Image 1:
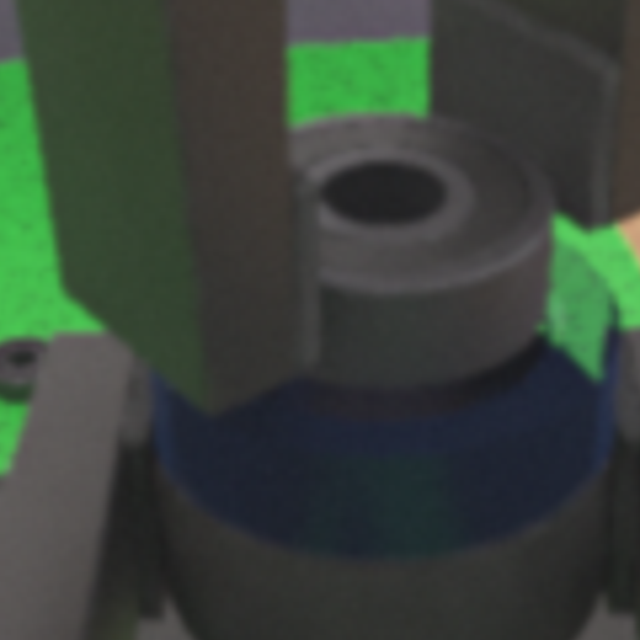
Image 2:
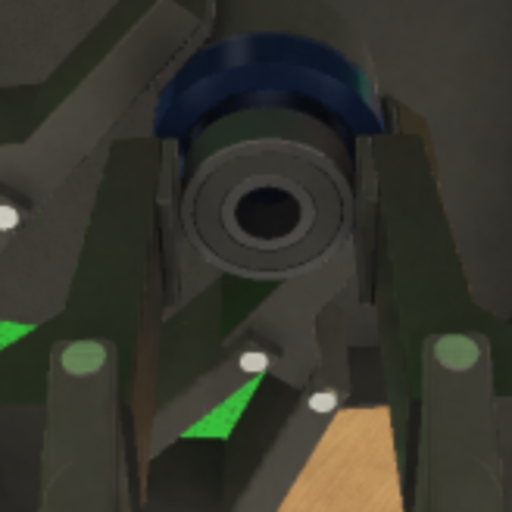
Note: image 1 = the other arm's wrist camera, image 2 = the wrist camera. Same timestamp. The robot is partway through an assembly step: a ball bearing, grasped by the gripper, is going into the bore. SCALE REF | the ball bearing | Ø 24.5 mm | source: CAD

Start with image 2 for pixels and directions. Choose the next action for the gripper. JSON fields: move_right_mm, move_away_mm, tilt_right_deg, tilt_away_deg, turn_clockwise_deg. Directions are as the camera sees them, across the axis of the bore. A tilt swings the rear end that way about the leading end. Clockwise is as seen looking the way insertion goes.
{"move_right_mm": 0.3, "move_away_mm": -0.3, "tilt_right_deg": 0, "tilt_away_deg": -1, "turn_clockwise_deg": 0}
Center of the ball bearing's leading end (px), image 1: (383, 287)
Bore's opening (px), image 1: (383, 312)
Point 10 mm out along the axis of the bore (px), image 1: (382, 195)
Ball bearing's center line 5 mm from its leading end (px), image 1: (383, 229)
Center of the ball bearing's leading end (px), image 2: (267, 178)
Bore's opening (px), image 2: (269, 167)
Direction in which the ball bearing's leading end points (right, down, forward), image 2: [-0.01, -0.52, 0.86]
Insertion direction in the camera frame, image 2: [-0.01, -0.49, 0.87]
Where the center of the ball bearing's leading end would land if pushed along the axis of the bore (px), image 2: (267, 168)
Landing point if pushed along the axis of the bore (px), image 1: (383, 315)
